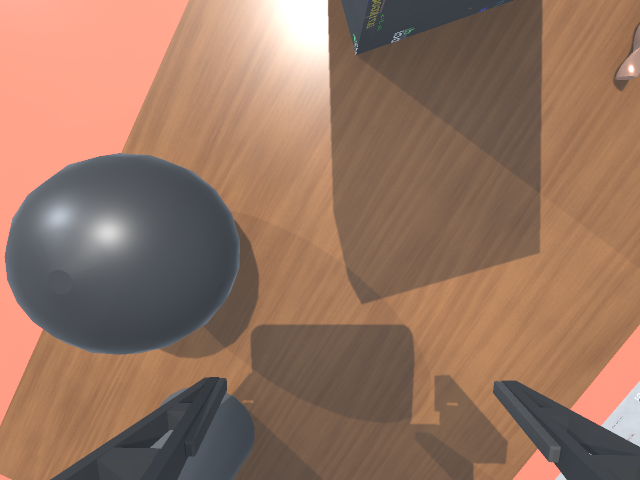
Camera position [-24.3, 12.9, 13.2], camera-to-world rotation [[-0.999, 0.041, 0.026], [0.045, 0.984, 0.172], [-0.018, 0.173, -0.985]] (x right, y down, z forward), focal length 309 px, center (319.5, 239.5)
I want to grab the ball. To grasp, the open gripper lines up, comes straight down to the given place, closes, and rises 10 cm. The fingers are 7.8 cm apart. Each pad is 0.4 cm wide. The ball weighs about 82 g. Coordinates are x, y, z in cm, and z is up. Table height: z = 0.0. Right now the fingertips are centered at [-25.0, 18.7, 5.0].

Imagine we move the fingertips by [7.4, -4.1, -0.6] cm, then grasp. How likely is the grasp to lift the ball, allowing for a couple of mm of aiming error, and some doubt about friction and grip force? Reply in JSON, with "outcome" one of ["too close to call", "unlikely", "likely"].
{"outcome": "too close to call"}

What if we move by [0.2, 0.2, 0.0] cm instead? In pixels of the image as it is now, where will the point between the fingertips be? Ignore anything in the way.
[354, 389]

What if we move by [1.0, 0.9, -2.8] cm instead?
[327, 362]

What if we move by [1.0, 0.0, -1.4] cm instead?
[326, 359]
